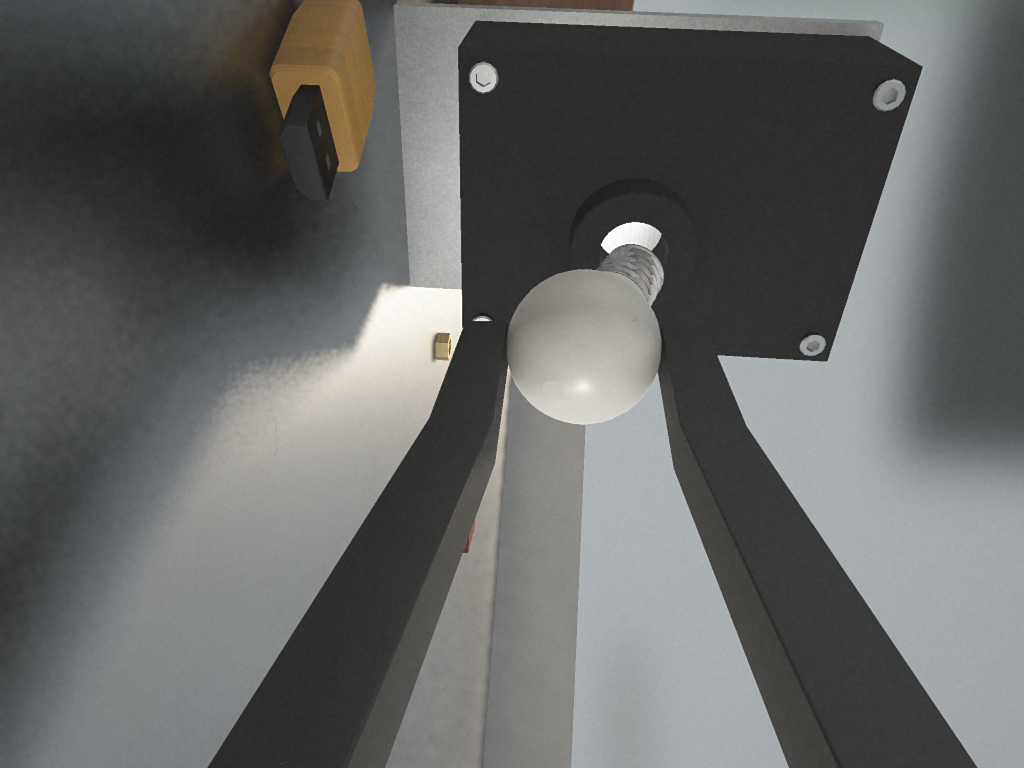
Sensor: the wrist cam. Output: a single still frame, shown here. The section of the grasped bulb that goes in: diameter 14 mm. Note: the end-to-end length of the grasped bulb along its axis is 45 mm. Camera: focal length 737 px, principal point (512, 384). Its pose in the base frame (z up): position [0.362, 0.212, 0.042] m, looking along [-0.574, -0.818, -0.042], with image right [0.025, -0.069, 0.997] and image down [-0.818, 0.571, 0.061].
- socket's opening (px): (633, 254)
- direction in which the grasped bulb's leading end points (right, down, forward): [0.43, -0.56, 0.71]
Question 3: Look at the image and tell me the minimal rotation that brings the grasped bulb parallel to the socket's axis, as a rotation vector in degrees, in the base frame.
[21, 0, -4]
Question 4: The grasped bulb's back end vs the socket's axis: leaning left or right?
left
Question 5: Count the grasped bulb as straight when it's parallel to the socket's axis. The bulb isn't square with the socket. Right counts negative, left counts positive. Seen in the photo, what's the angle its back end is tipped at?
21°
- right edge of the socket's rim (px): (668, 248)
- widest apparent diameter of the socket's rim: 70 px
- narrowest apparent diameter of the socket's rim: 62 px
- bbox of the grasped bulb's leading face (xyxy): [605, 243, 664, 298]
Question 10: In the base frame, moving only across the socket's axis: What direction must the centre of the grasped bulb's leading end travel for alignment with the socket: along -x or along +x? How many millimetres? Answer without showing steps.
0.0 mm
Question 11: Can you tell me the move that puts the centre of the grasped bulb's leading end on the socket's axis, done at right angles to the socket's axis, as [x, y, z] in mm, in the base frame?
[0.0, 0.0, 0.4]
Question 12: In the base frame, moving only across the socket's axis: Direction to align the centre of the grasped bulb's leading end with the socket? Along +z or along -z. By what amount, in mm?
0.4 mm +z
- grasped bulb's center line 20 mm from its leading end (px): (603, 317)
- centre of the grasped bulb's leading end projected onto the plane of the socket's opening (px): (631, 254)
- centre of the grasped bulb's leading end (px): (634, 271)
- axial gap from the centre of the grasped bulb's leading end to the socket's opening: 8.5 mm
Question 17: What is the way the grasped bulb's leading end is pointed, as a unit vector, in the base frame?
[0.06, -0.93, 0.36]
